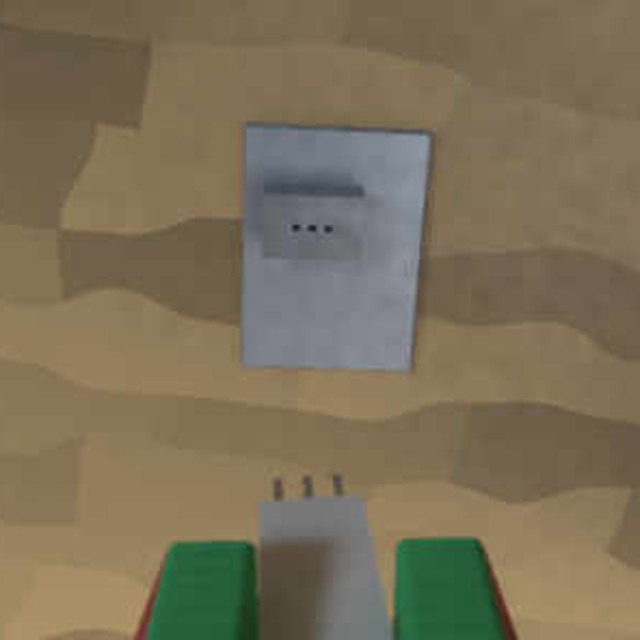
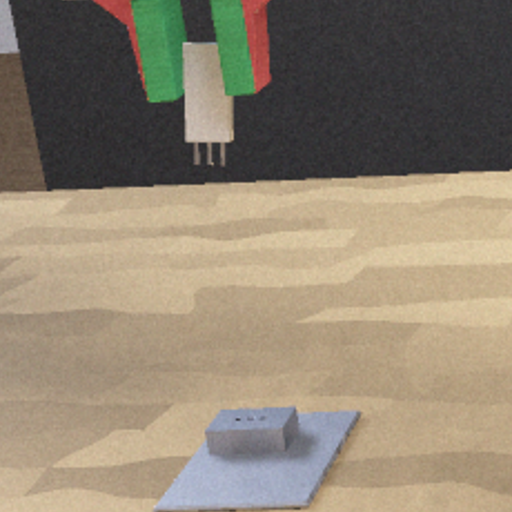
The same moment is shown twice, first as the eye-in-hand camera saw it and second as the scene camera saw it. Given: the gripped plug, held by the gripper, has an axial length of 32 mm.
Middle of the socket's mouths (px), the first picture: [312, 228]
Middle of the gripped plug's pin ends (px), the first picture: [306, 480]
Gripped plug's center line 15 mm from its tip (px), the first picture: [316, 573]
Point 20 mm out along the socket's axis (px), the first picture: [310, 271]
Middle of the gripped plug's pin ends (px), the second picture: [210, 165]
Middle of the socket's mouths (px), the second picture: [250, 418]
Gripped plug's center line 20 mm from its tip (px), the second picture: [208, 88]
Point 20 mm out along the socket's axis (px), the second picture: [239, 351]
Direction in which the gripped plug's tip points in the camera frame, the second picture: [0.00, 0.98, 0.21]
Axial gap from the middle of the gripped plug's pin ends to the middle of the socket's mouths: 72.8 mm
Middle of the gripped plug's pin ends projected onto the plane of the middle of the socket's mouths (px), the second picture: [253, 418]
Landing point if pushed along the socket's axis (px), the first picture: [315, 229]
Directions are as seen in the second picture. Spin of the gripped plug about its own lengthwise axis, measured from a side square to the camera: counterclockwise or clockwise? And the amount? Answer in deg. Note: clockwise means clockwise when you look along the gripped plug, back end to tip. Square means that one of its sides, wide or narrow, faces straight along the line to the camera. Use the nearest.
Unclear from this view: somewhere between 29° clockwise and 5° counterclockwise. A closer look or another angle would help.
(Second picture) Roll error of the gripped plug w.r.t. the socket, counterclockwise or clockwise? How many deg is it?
3° counterclockwise
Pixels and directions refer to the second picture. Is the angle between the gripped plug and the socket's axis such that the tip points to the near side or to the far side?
Near side
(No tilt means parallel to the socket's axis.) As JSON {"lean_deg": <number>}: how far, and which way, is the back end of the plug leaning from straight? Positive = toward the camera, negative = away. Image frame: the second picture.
{"lean_deg": -6}
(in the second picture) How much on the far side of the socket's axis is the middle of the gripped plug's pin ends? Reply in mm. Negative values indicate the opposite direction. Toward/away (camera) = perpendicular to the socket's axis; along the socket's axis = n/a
-0.4
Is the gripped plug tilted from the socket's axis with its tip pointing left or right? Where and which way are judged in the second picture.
Left
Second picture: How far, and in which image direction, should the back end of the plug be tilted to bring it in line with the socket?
7° to the left
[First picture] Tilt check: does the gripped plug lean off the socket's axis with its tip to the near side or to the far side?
Far side
